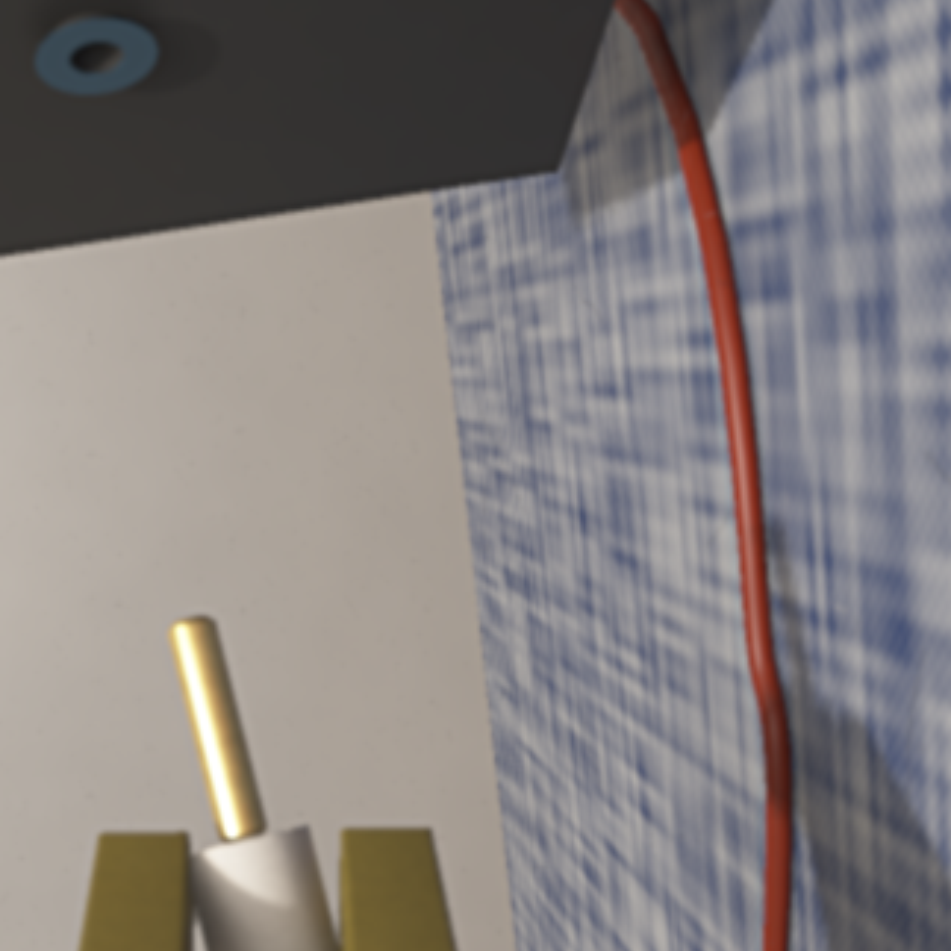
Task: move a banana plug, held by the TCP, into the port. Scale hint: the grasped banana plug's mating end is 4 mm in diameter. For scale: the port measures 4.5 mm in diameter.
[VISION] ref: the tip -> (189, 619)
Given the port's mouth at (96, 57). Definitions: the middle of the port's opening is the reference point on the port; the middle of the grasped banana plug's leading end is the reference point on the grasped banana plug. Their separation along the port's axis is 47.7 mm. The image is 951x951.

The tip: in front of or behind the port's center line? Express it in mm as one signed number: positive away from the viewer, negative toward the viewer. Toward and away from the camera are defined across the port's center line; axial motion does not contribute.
+0.6

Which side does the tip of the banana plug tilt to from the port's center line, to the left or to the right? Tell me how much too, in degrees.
Left, 4.9 degrees

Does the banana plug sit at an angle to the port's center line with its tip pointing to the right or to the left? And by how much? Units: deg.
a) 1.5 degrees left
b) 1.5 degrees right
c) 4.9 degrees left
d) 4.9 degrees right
c

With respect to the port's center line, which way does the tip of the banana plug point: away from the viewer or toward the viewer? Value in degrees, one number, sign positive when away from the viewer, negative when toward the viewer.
-7.4

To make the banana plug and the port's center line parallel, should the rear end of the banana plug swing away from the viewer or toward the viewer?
Toward
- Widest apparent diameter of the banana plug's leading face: 35 px
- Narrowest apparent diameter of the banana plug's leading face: 5 px
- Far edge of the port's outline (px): (99, 73)
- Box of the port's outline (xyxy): [68, 40, 123, 74]
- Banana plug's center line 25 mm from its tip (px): (267, 925)
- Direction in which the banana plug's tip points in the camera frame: [-0.24, -0.97, -0.02]
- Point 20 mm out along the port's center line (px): (133, 286)
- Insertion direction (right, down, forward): [-0.16, -0.98, 0.12]
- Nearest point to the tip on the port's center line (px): (187, 618)
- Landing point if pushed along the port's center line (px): (99, 61)
